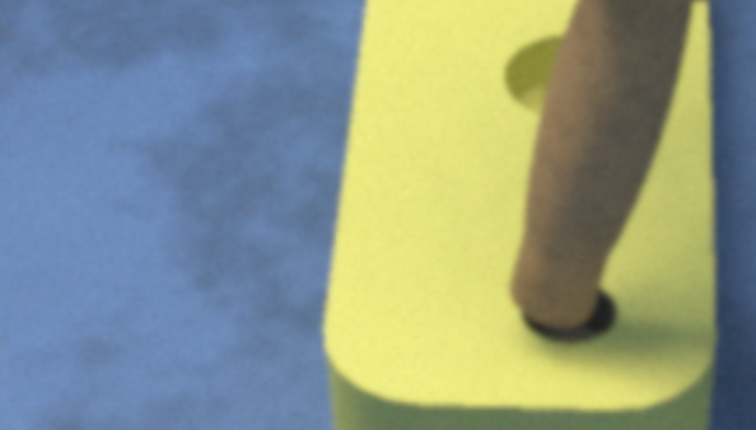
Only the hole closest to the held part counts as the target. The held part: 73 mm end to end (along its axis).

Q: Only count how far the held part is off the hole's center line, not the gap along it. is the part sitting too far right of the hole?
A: no
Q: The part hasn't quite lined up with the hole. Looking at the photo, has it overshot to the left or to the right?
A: It has overshot to the left.
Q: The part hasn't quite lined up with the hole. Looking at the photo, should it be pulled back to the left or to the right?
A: It should be pulled back to the right.
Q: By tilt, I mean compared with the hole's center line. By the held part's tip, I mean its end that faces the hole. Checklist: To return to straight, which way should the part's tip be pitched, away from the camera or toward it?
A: The tip should be pitched 4° away from the camera.
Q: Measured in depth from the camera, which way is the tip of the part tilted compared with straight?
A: Toward the camera
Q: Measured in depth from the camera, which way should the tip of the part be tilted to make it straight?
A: Away from the camera
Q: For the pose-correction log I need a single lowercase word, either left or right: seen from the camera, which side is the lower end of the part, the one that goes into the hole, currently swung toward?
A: left
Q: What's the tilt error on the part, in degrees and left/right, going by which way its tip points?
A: 13° left
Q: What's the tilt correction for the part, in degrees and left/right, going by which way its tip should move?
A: 13° right
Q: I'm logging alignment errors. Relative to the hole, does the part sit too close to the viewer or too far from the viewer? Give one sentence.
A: It sits too close to the viewer.
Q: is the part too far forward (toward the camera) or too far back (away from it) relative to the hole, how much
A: too far forward, 3 mm
